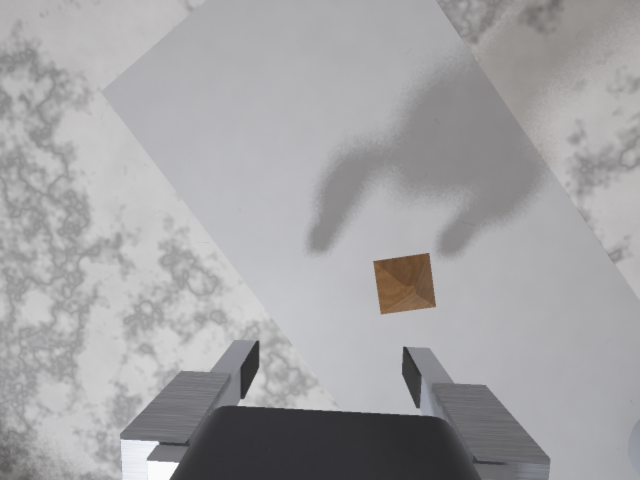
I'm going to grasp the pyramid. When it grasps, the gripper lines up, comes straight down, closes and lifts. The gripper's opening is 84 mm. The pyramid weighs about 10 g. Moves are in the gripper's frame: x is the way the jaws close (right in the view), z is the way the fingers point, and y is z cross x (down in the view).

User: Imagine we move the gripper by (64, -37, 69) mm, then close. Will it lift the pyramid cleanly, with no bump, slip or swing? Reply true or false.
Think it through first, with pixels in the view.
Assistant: Open fingertips: (359, 271) and (465, 274)
Their height above the table: 10 mm
Way in: clear.
The fingers overlap it by 9 mm from their tips.
They meet a corner or a slope.
That's too steep for friction to hold.
Answer: false

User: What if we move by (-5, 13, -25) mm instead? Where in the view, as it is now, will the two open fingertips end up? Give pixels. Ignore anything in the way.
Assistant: (237, 400) and (402, 409)

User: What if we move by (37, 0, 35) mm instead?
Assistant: (323, 331) and (443, 336)

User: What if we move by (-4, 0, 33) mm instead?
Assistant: (266, 330) and (385, 335)

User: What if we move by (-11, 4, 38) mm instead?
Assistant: (258, 332) and (374, 337)
